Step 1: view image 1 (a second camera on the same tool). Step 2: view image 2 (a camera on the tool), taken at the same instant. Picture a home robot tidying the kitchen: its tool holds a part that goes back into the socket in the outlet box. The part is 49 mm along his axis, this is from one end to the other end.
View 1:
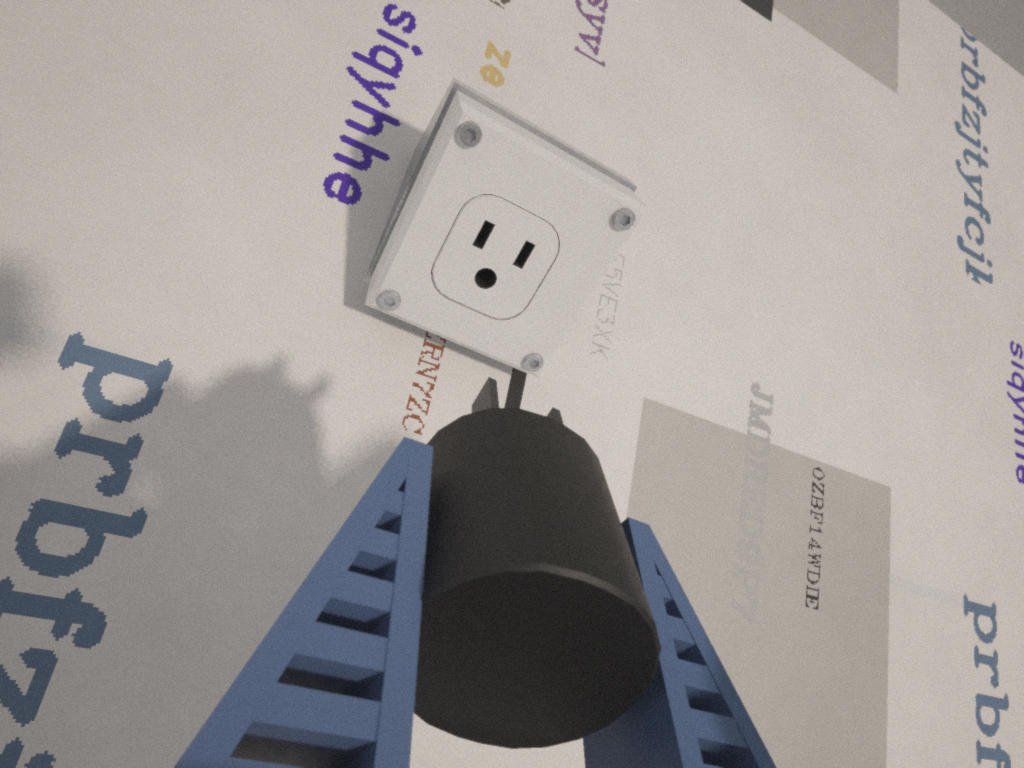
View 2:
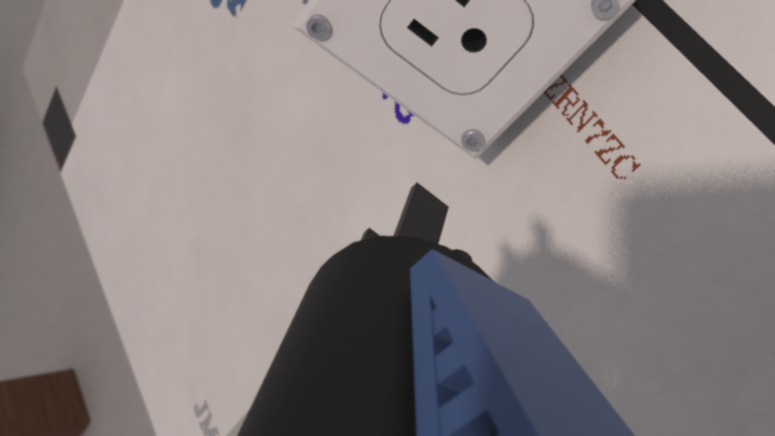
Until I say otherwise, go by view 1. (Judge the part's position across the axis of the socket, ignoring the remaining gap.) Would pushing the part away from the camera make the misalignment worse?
Yes

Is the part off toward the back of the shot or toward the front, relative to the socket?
Toward the back

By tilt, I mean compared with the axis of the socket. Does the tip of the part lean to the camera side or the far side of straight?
It leans to the far side, by 5°.

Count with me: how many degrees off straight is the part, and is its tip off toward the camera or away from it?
5 degrees, away from the camera.

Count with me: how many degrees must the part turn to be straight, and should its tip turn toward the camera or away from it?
5 degrees, toward the camera.

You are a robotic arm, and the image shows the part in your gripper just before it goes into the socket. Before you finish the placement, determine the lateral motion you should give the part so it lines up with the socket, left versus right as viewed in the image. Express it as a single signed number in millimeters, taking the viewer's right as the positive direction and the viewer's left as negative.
+5.5 mm

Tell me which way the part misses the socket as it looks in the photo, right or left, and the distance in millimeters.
Left, 5.5 millimeters

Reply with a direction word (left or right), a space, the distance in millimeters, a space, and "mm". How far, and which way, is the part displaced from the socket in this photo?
left 5.5 mm
